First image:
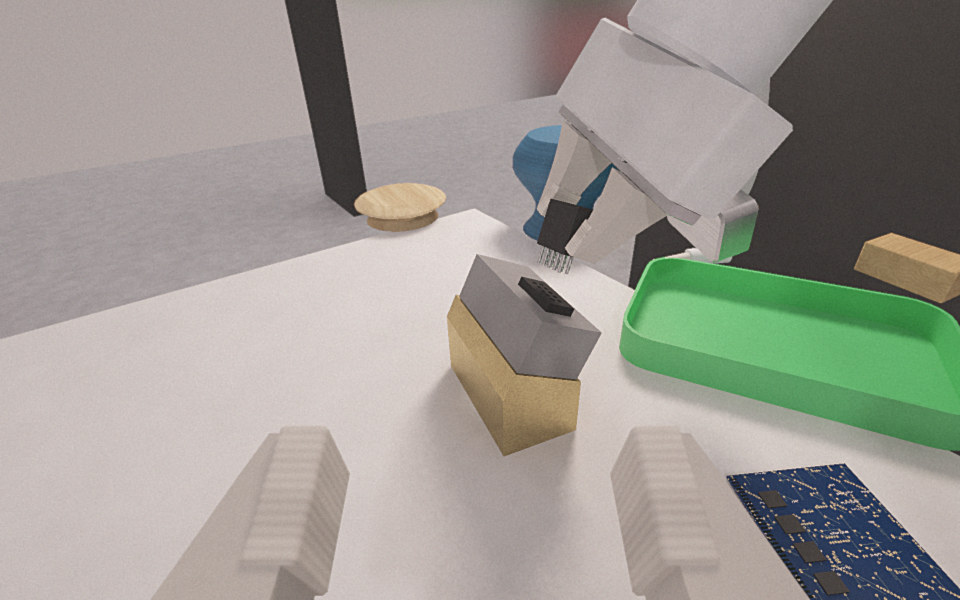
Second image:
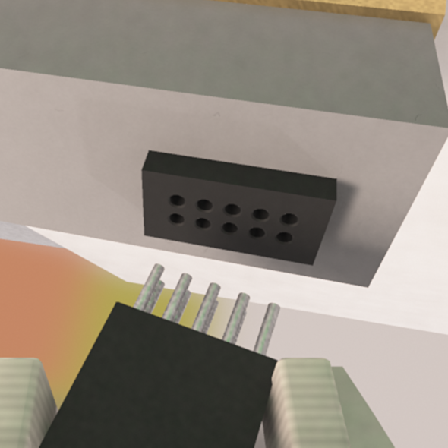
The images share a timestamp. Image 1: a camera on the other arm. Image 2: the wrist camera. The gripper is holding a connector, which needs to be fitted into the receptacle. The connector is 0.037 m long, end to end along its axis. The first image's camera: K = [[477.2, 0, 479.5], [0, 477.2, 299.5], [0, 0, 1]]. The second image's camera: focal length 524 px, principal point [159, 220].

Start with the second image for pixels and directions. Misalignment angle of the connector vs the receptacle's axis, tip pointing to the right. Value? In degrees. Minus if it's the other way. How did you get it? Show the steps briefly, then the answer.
Tip at [214, 294]
20 mm back along its center line: [170, 401]
If it were straight, that would be at [192, 405]
The difference has a component of 22.4 px to the left
At about 6.76 px/mm, that's 22.4 / 6.76 = 3.3 mm
Its rear end leans asin(3.3 / 20) = 9° that way, so its tip points to the right
Answer: 9
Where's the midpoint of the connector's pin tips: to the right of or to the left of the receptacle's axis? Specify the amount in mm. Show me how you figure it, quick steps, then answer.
Tip at [214, 294], receptacle at [230, 220]
Gap along the axis ≈ 14.0 mm
Pushed straight in, it lands at [226, 232]
Its miss has a component of 2.5 px to the left
Scale that way ≈ 5.41 px/mm
Offset = 2.5 / 5.41 = 0.5 mm
Answer: Left, 0.5 mm
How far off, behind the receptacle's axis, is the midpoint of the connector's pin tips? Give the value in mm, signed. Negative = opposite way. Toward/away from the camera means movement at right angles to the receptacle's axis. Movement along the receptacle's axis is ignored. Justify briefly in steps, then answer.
The second image: tip at [214, 294], receptacle at [230, 220]
The first image: tip at [552, 268], receptacle at [547, 291]
Let g be the gap along the axis, d the offset away from the second image's camera, and s the offset to the right in the second image
s ≈ -0.5 mm
In the second image it looks 13.0 mm out along the axis: 0.75 g + 0.66 d = 13.0
In the first image it looks 13.0 mm out along the axis: 0.96 g - 0.17 d - 0.21 s = 13.0
Solving: g = 14.1 mm, d = 3.7 mm
Answer: 3.7
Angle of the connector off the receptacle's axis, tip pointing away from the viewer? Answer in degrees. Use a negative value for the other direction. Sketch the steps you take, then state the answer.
If it were straight, the connector would be seen about 57° from end-on
It's seen about 60° from end-on
Its rear end leans 60 - 57 = 3° away from the viewer, so its tip points toward the viewer
Answer: -3
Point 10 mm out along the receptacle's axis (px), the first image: [554, 276]
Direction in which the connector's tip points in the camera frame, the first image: [-0.27, 0.94, 0.22]
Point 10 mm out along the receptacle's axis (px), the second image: [222, 262]
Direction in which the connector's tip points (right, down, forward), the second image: [0.38, -0.72, 0.57]
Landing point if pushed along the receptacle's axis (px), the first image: [541, 290]
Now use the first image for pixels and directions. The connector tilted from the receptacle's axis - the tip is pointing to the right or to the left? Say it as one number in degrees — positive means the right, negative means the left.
8
